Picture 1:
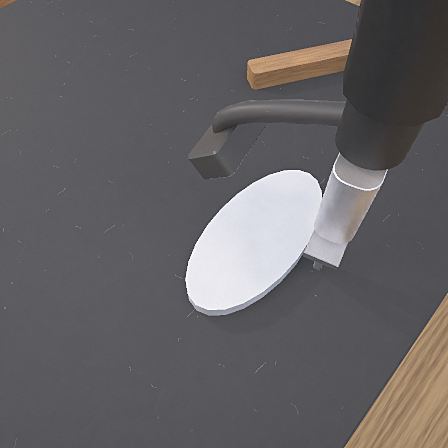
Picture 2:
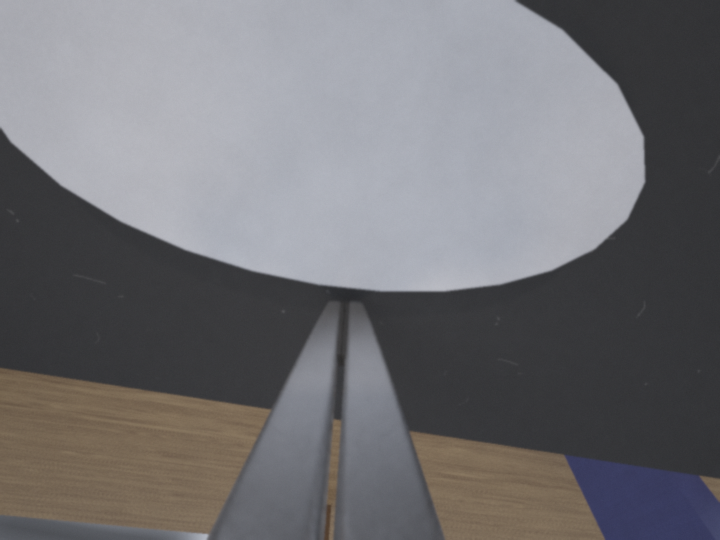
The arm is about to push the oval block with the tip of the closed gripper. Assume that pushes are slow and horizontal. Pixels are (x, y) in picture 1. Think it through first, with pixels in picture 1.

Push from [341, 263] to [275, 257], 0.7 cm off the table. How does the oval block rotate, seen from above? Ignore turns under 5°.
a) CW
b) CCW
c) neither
Center of mass: [257, 236]
Looking along the push, its line passes 2.1 cm left of the center of mass.
Pushing on the left turns it clockwise.
Answer: a
